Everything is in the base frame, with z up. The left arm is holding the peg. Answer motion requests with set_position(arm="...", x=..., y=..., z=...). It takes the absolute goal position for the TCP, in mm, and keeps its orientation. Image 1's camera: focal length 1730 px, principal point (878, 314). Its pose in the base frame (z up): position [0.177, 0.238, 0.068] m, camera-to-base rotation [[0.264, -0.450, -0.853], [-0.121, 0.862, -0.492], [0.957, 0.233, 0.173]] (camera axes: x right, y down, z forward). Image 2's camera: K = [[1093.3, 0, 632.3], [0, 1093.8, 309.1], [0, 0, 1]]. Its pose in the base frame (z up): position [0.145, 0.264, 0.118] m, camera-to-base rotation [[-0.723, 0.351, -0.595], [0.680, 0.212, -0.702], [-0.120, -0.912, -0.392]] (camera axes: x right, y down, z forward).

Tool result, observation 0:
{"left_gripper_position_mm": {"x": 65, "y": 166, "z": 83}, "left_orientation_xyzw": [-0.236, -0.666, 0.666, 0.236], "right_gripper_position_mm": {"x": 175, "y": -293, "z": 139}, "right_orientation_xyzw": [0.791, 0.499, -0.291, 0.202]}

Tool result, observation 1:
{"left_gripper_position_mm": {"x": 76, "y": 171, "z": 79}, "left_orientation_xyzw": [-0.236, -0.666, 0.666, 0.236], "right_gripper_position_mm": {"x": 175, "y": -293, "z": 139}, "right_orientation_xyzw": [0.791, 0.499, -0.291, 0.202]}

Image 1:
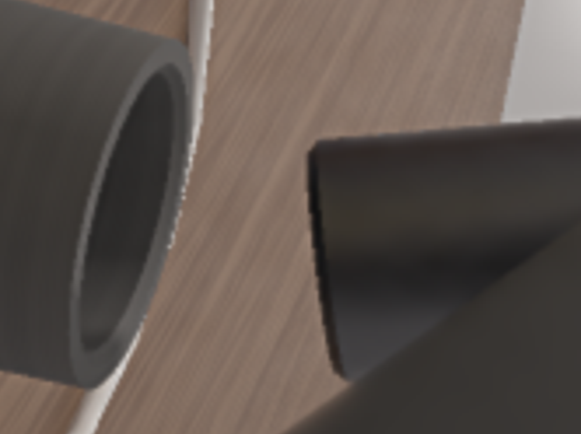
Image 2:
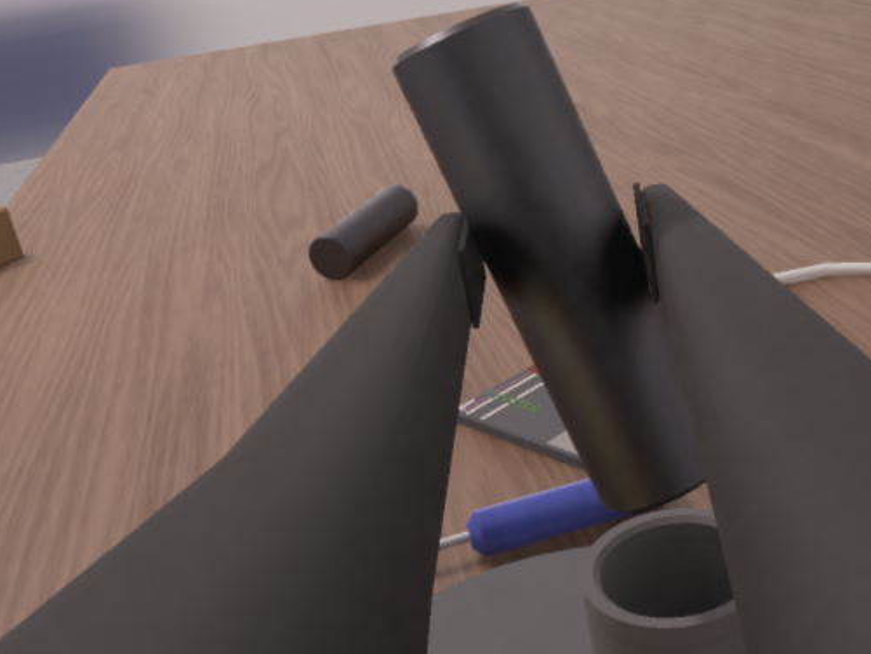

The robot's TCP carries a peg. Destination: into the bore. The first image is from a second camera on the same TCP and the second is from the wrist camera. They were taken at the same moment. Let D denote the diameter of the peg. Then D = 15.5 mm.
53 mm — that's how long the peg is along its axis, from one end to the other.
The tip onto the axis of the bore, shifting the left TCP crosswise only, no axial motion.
set_position(arm="left", x=76, y=171, z=79)
